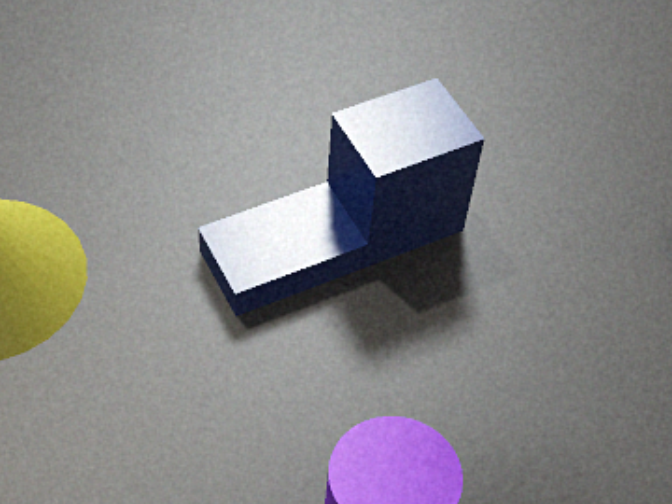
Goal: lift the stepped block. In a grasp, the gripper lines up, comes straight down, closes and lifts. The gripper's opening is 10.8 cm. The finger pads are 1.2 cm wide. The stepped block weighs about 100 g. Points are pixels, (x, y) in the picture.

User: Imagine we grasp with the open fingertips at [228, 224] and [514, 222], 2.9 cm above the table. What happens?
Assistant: A finger catches its edge, and pushes it aside.
